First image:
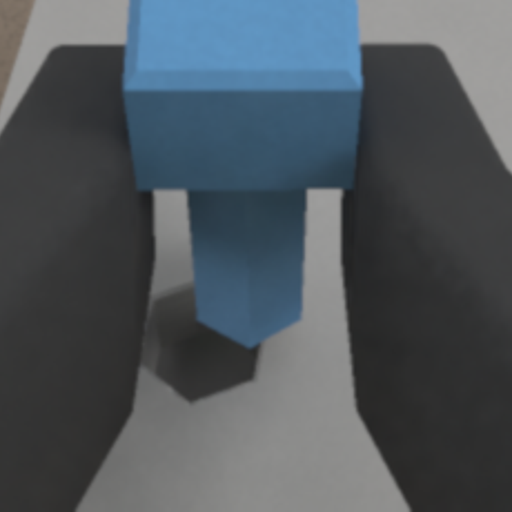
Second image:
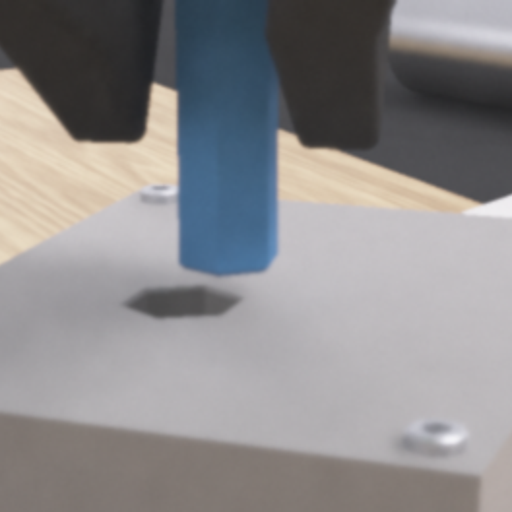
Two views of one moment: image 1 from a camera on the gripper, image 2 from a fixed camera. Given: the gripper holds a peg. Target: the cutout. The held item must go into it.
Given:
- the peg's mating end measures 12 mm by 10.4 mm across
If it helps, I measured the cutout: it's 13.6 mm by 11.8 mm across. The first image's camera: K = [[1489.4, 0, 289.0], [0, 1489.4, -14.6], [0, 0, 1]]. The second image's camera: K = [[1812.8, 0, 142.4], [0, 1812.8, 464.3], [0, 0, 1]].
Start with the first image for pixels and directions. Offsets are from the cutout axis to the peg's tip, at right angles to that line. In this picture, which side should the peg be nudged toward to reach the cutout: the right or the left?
It should be nudged toward the left.
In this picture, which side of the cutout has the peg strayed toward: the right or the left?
It has strayed toward the right.
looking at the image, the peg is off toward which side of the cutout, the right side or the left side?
the right side
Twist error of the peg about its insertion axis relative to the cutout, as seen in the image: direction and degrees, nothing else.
counterclockwise 10°
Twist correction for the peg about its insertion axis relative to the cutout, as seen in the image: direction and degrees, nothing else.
clockwise 10°
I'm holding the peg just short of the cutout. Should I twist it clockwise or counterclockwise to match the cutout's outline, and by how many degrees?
Clockwise, 10 degrees.
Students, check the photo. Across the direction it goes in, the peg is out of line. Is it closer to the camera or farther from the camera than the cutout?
Farther
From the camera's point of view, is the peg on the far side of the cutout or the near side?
The far side
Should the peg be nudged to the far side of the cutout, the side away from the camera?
No
